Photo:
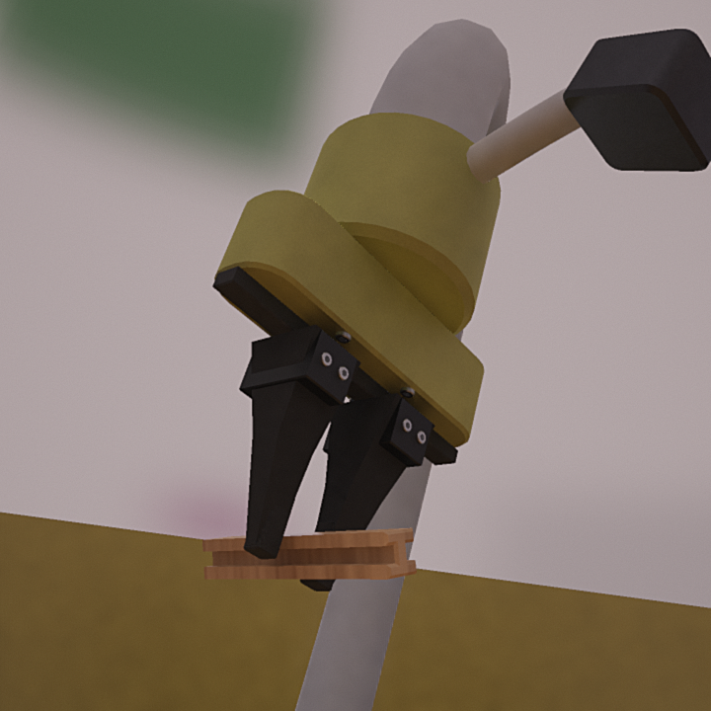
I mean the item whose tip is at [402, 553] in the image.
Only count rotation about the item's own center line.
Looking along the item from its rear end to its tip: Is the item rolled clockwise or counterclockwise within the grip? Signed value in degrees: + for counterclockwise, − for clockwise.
-29
